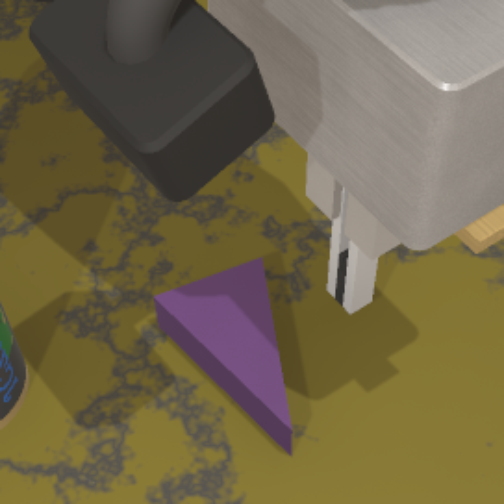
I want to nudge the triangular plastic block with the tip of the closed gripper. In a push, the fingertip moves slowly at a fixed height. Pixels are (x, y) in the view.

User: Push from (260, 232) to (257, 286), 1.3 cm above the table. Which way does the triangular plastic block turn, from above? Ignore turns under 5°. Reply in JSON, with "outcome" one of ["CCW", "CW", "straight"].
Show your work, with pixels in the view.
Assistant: In the view, it goes mostly down.
The center of mass is at (235, 339). Projected to the push's height, it's at (234, 334).
The push's line passes right of the center of mass.
Pushing down, right of the center of mass, turns it clockwise.
Answer: {"outcome": "CW"}
